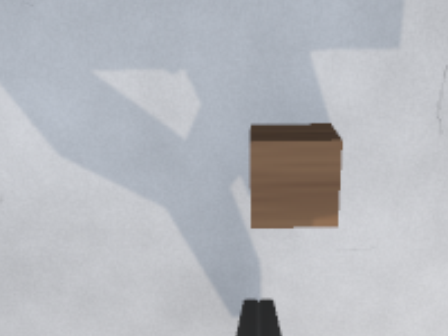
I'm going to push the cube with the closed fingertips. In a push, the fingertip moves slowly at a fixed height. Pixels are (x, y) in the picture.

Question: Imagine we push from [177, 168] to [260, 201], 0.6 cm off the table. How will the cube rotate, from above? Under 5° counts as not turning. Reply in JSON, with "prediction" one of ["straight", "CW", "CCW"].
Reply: {"prediction": "CCW"}
